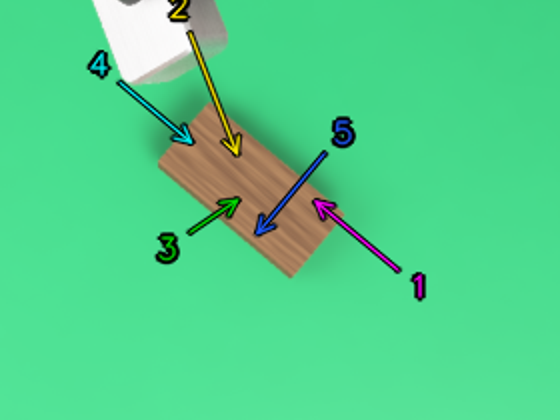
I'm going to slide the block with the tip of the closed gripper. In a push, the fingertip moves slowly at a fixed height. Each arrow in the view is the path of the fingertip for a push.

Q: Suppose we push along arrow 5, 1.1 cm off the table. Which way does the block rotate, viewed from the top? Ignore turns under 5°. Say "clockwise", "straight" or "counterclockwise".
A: clockwise
